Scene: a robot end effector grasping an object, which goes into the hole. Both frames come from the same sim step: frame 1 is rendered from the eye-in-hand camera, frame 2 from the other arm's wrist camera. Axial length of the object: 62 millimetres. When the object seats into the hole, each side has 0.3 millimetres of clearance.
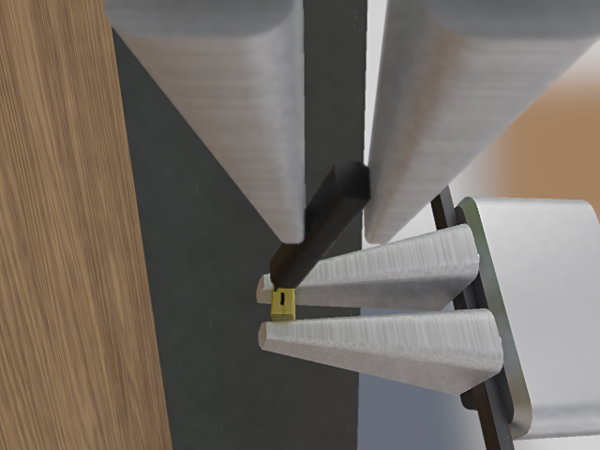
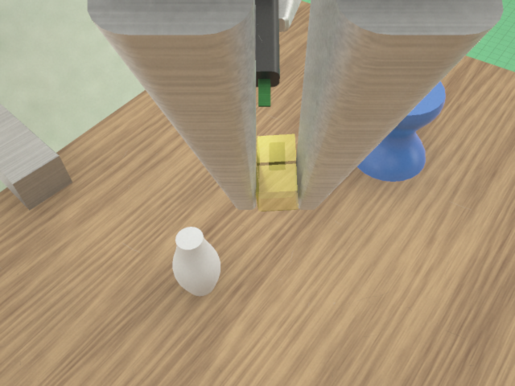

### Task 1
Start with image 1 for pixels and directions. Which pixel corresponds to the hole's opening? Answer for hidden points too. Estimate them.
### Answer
[282, 298]
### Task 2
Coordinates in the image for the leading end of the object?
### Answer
[274, 286]
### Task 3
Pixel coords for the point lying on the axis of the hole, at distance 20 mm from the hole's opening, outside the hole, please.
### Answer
[279, 274]
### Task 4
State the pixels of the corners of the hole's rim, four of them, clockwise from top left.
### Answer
[280, 292], [284, 292], [284, 305], [280, 305]
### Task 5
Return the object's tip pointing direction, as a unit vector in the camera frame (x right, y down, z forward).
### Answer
[-0.33, 0.49, 0.81]
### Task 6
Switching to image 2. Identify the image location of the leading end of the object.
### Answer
[264, 106]
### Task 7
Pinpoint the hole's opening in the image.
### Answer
[277, 143]
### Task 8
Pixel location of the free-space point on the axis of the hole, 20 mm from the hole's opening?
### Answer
[276, 102]
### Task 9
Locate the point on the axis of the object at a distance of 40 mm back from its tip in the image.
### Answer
[264, 11]
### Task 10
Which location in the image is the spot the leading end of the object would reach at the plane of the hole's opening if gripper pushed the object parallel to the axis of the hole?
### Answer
[263, 148]
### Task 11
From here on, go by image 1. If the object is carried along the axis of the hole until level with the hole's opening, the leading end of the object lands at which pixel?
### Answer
[277, 309]
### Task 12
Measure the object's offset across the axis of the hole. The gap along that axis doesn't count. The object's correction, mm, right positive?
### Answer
2 mm
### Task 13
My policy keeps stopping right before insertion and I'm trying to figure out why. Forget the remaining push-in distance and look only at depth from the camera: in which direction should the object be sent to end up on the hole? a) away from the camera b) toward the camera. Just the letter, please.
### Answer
a
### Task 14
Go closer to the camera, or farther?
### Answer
Farther.
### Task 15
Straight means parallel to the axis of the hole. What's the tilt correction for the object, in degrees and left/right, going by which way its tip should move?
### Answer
20° right
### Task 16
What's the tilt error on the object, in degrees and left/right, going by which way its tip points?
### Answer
20° left
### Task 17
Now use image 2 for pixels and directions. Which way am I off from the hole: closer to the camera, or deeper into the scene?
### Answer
Deeper into the scene.
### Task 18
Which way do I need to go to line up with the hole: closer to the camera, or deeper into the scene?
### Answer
Closer to the camera.
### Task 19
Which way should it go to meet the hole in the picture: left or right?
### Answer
Right
